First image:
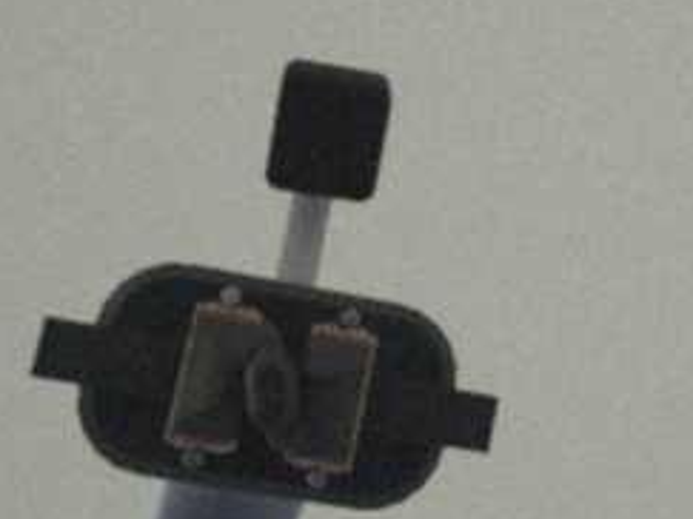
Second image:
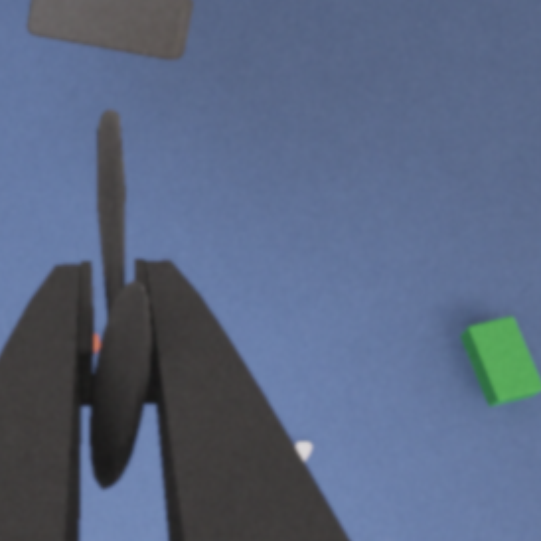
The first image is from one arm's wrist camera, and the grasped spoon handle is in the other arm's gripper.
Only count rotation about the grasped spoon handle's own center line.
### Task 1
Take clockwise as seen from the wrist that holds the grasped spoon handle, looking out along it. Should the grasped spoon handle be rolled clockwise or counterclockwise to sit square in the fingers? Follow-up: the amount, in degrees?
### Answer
17° counterclockwise
